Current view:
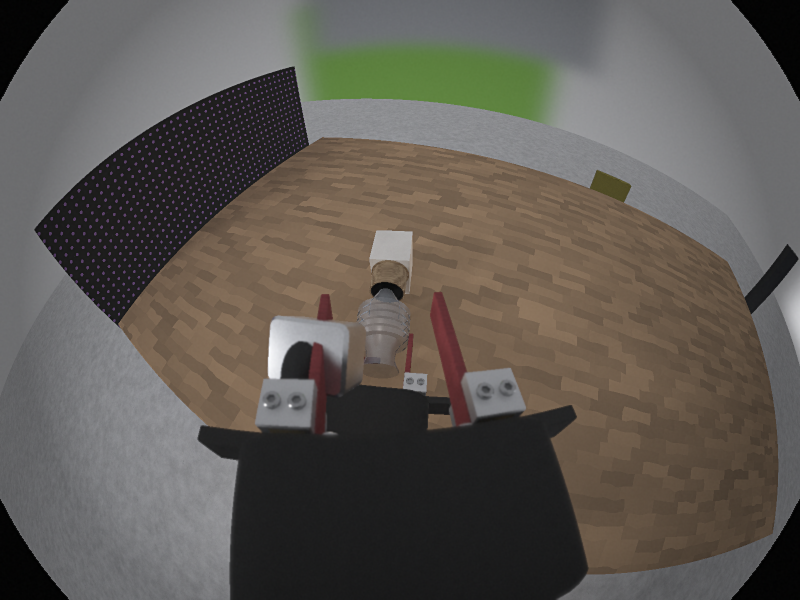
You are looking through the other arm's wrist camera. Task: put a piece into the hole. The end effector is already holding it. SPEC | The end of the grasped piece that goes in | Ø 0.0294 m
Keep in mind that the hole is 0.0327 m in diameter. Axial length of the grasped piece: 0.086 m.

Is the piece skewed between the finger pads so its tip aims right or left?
left
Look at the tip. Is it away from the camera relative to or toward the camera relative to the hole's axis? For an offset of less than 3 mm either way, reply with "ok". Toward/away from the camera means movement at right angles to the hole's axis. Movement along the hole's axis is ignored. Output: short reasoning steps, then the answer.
Tip at (386, 292), hole at (387, 292)
Gap along the axis ≈ 4.9 mm
Pushed straight in, it lands at (386, 288)
Its miss has a component of 3.8 px toward the camera
Scale that way ≈ 0.6 px/mm
Offset = 3.8 / 0.6 = 6.3 mm
Answer: toward
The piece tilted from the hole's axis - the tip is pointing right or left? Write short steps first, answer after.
Tip at (386, 292)
50 mm back along its center line: (382, 335)
If it were straight, that would be at (379, 335)
The difference has a component of 3.1 px right
At about 1.09 px/mm, that's 3.1 / 1.09 = 2.8 mm
Its back end leans asin(2.8 / 50) = 3° that way, so its tip points left
Answer: left
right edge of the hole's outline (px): (402, 295)
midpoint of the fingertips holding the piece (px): (382, 336)
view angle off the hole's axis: 52 deg
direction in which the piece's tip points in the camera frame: [0.04, -0.80, 0.60]
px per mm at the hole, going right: 1.0
